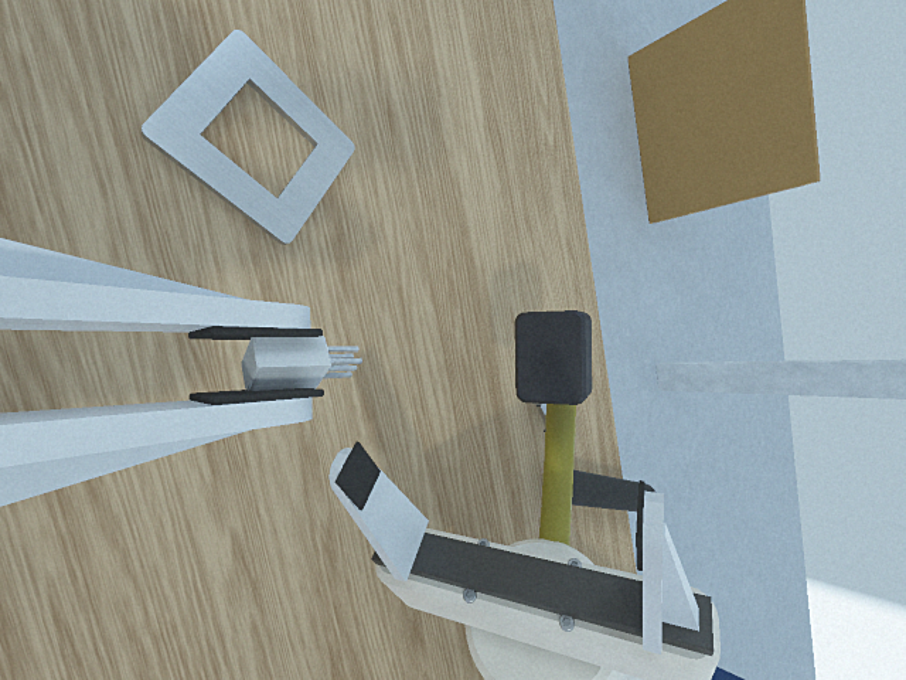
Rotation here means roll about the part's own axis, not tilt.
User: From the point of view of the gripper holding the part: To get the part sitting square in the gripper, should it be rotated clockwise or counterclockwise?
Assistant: Clockwise

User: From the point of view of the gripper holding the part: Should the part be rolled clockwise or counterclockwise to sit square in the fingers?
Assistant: Clockwise

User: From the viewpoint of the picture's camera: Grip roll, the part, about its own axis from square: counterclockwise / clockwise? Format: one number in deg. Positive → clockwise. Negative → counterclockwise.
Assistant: -31

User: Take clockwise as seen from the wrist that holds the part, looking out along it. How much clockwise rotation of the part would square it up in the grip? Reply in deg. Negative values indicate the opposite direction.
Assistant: 31
